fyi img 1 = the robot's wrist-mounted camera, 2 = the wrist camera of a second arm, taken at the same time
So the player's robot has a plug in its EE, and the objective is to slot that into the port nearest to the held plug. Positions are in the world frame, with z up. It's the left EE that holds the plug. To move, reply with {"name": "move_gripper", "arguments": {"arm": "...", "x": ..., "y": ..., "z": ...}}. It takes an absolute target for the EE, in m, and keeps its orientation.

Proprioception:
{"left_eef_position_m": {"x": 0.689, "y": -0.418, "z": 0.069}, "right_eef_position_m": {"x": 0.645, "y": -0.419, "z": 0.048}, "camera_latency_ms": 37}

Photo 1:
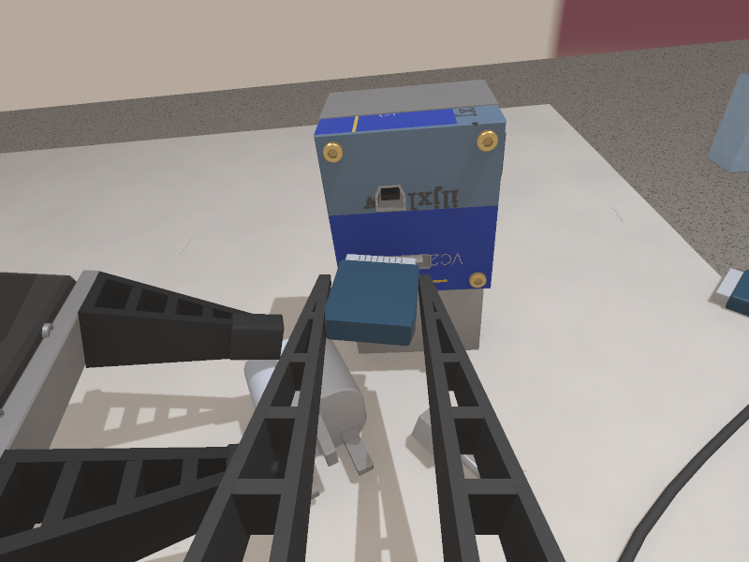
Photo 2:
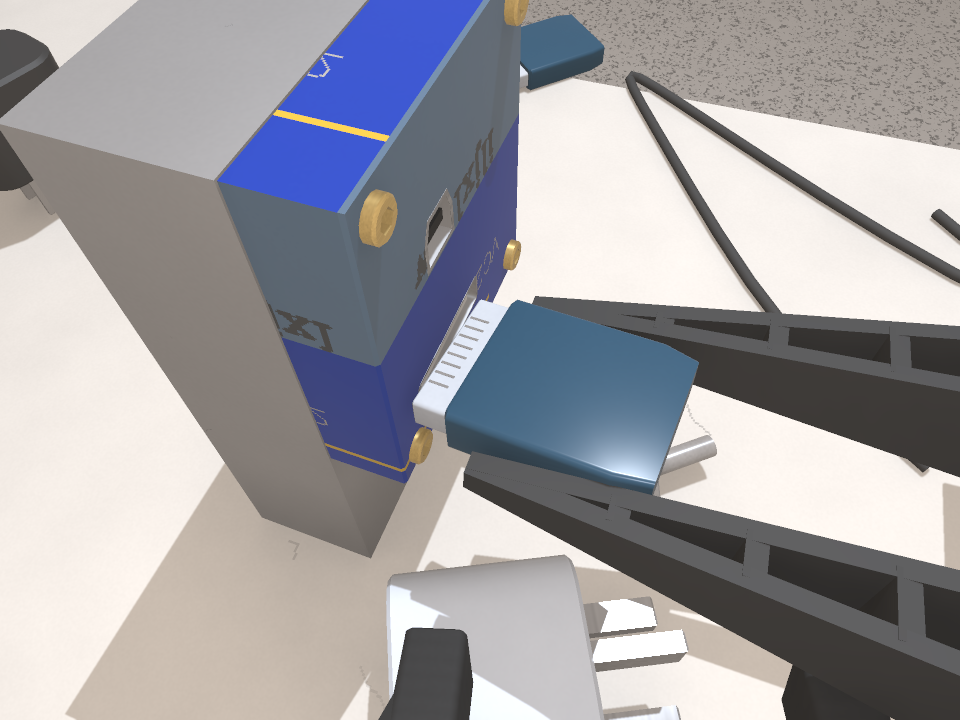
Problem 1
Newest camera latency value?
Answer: 37 ms
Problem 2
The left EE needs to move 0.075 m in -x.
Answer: {"name": "move_gripper", "arguments": {"arm": "left", "x": 0.614, "y": -0.418, "z": 0.069}}
